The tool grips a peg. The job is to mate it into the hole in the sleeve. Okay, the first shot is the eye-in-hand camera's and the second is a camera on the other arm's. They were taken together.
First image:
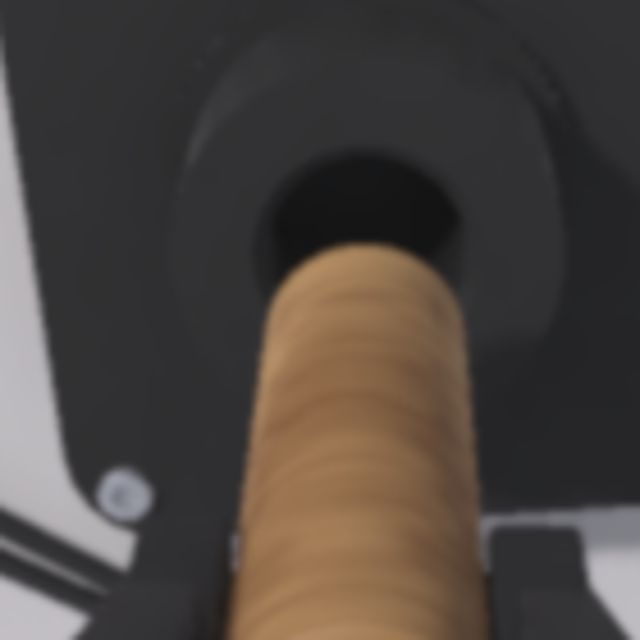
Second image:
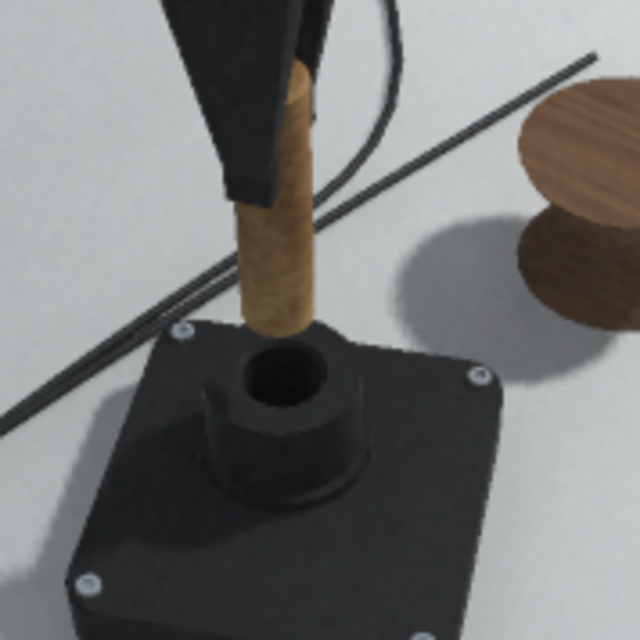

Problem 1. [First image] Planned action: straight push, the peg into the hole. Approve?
Yes. It's lined up and straight, so slide it straight in.

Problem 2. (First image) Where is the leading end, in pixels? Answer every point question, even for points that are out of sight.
[365, 335]

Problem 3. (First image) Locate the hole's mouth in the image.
[367, 257]

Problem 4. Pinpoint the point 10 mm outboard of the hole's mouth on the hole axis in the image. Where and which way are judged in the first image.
[366, 302]

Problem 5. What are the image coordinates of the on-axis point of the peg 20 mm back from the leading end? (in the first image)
[362, 450]

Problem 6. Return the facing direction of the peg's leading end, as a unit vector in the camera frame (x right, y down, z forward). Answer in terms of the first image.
[-0.01, -0.44, 0.90]

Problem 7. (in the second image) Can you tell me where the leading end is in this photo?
[278, 313]

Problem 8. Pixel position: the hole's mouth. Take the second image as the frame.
[281, 372]

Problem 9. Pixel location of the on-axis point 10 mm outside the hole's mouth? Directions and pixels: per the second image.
[279, 337]

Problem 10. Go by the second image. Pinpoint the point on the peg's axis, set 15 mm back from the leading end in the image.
[275, 256]

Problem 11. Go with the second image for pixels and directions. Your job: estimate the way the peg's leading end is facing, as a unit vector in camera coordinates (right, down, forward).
[0.02, 0.68, 0.73]

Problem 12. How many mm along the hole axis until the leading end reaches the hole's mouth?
17 mm

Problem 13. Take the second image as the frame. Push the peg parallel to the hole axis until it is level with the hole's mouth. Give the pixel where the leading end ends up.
[281, 372]

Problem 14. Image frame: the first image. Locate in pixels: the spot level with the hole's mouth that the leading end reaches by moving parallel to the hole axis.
[367, 257]
